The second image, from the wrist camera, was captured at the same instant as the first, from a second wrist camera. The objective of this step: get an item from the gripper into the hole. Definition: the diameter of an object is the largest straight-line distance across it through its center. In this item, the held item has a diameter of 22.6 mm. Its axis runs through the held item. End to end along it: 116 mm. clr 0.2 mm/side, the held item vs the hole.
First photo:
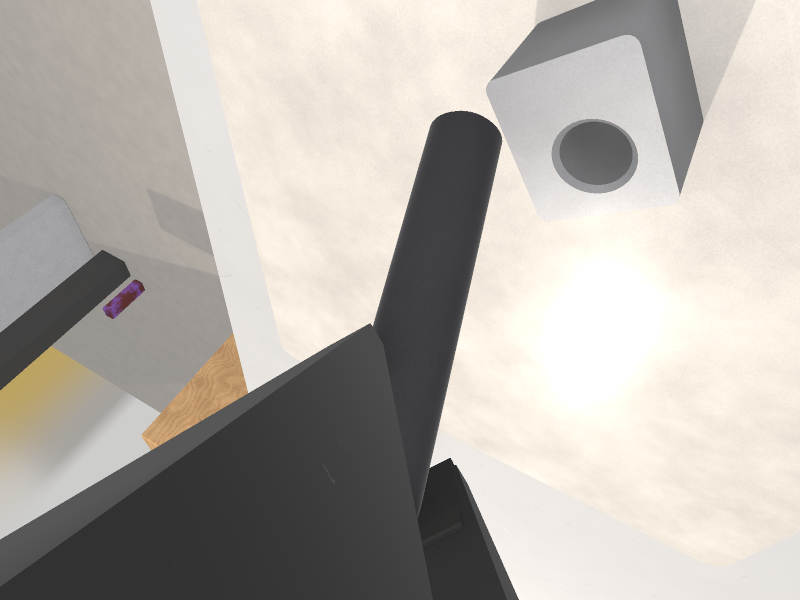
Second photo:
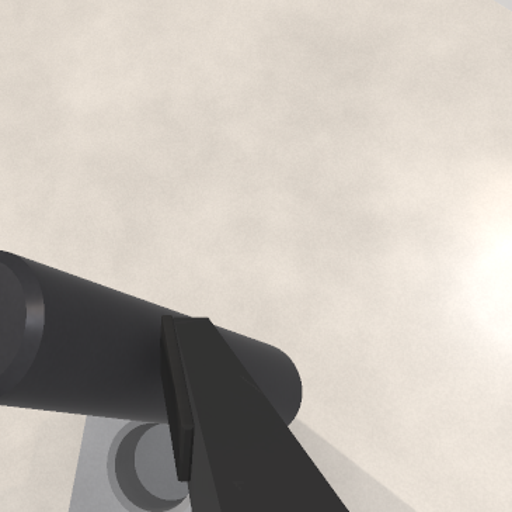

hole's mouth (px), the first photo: [593, 157]
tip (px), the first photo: [466, 132]
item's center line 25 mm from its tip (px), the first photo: [449, 200]
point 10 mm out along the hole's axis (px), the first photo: [584, 175]
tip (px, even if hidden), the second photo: [262, 388]
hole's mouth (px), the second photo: [153, 467]
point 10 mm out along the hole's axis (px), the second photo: [148, 468]
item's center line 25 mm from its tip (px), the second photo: [223, 379]
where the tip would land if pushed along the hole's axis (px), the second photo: [262, 391]
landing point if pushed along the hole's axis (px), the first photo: [490, 102]
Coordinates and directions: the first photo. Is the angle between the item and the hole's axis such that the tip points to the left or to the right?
left
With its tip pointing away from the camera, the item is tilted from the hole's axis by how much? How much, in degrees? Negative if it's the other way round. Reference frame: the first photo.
-13
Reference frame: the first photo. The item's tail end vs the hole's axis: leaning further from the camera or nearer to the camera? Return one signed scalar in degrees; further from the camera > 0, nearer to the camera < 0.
13
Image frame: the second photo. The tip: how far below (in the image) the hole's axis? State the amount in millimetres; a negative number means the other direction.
-20
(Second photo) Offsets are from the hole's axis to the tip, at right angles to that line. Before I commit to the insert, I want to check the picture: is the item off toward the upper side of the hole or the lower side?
It's off toward the upper side in the picture.
